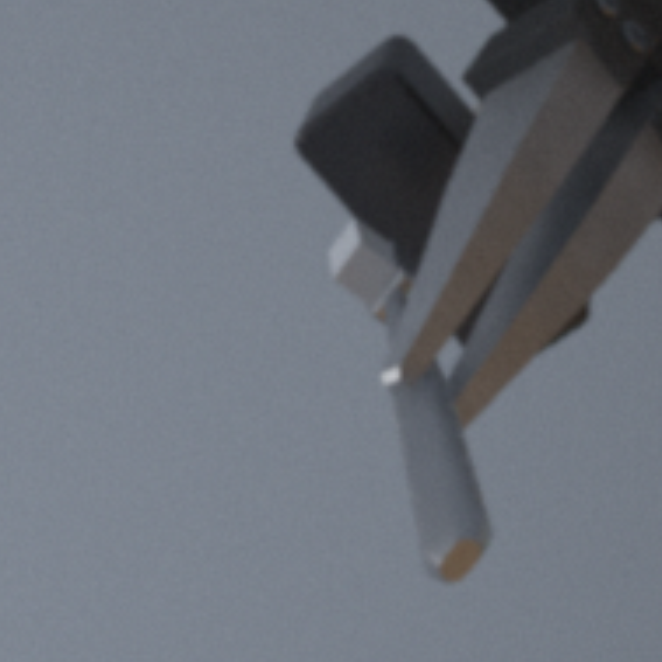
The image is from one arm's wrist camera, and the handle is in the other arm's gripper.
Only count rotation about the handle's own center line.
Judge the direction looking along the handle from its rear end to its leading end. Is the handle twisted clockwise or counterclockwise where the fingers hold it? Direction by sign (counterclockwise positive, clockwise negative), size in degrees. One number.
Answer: -13
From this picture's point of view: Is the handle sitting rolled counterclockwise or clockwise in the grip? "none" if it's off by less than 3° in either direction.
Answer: Counterclockwise
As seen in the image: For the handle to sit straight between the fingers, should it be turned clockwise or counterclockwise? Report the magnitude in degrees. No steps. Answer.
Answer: Clockwise, 13°
